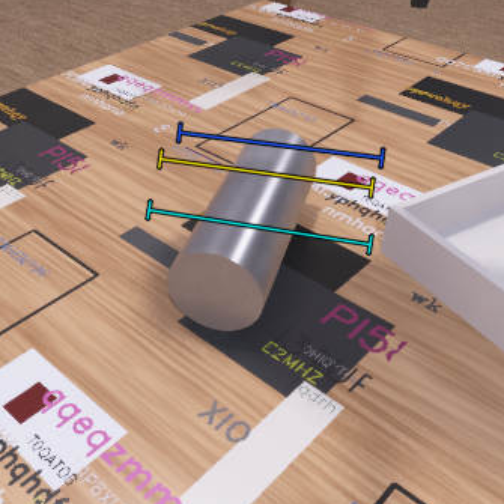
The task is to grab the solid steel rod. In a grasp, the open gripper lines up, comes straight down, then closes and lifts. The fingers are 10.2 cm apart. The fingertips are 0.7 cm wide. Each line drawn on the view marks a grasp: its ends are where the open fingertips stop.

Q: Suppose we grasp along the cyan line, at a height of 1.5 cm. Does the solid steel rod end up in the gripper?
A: Yes
